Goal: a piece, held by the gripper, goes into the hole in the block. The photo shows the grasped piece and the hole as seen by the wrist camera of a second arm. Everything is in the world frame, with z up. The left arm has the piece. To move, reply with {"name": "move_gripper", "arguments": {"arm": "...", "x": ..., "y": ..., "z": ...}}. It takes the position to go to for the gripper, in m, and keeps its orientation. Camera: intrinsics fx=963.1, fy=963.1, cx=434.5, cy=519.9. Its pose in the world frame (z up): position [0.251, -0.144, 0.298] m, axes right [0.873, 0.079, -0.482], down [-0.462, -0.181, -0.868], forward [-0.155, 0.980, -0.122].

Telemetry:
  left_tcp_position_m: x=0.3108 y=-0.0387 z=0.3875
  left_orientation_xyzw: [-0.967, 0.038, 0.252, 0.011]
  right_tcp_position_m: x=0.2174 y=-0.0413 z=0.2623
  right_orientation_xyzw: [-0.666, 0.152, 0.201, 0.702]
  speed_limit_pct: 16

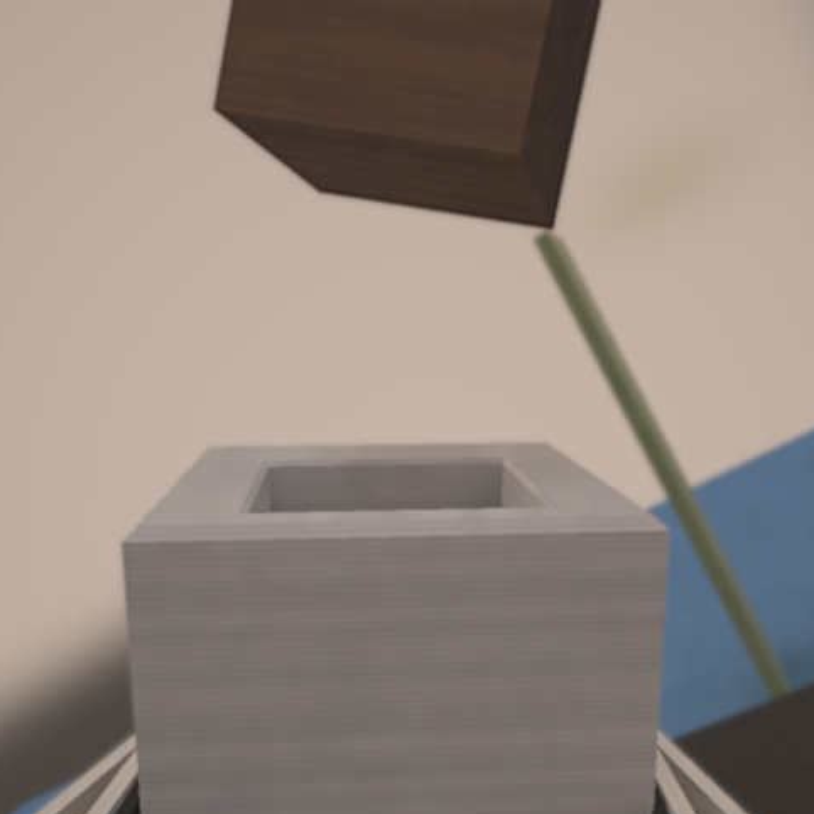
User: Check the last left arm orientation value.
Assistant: [-0.967, 0.038, 0.252, 0.011]
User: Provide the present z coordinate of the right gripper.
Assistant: 0.2623 m
